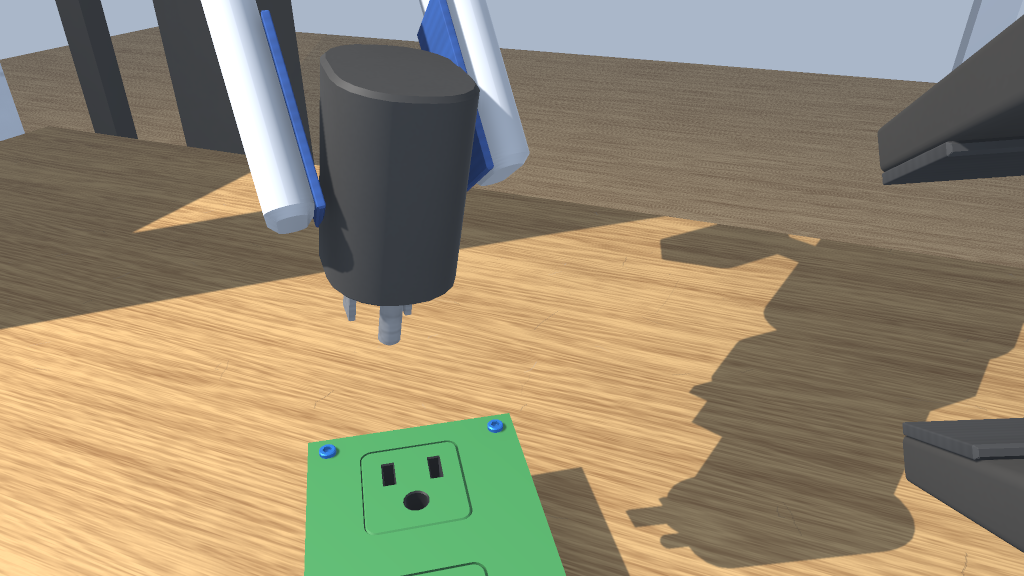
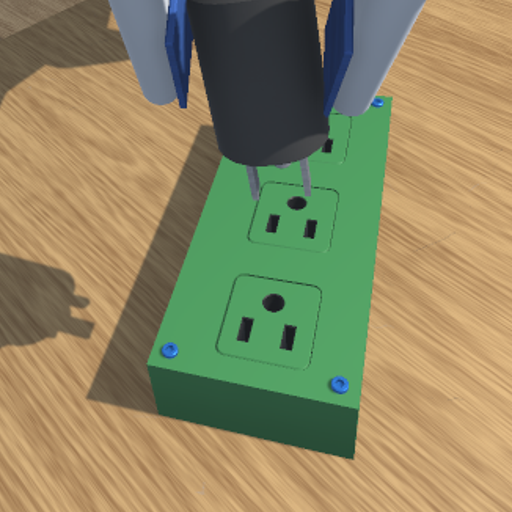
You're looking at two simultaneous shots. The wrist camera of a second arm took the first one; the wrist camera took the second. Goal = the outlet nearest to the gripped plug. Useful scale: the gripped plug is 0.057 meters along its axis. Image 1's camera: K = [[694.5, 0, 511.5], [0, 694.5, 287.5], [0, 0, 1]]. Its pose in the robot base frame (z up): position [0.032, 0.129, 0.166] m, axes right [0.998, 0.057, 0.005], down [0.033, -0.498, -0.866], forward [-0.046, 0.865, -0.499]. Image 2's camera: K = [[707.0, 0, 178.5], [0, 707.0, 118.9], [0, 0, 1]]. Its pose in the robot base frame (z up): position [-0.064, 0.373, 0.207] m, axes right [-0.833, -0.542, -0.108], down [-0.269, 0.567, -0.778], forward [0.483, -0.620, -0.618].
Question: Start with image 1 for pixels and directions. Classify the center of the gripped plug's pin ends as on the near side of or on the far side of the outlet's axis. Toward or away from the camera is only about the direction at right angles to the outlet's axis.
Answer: Near side
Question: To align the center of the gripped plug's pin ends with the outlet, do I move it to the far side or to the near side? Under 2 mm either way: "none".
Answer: Far side
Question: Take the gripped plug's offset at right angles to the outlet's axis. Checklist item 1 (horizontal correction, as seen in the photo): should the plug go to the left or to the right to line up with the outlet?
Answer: Right
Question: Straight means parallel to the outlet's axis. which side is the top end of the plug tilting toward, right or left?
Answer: right
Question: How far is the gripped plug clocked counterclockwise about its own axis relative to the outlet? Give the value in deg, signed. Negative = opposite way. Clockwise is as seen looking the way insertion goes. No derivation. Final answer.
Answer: 10
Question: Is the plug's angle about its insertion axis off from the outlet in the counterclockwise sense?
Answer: Yes.
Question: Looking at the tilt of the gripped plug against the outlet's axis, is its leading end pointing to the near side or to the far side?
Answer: Far side
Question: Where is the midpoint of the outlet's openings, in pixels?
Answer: (414, 484)
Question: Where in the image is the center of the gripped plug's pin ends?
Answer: (382, 324)
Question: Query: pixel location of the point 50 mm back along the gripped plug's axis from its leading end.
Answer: (397, 105)
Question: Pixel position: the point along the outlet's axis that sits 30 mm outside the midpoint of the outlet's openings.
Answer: (406, 395)
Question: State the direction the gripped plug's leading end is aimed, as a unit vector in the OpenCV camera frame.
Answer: [-0.15, 0.84, 0.53]
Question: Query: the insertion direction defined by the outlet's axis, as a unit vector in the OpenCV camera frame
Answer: [-0.01, 0.87, 0.50]
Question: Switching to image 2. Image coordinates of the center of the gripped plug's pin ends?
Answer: (282, 178)
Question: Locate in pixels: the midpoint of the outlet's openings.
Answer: (270, 318)
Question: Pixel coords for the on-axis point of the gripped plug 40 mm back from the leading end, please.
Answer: (257, 37)
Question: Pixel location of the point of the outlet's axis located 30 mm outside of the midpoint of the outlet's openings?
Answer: (266, 251)
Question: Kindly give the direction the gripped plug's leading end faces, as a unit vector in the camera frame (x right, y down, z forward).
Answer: [0.21, 0.83, 0.52]
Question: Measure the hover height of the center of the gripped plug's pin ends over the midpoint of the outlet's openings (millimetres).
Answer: 54 mm
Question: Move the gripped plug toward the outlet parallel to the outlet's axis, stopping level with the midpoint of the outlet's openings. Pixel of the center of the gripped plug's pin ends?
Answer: (285, 309)
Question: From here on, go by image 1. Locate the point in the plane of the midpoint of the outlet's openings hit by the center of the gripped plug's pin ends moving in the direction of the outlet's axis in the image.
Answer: (400, 498)
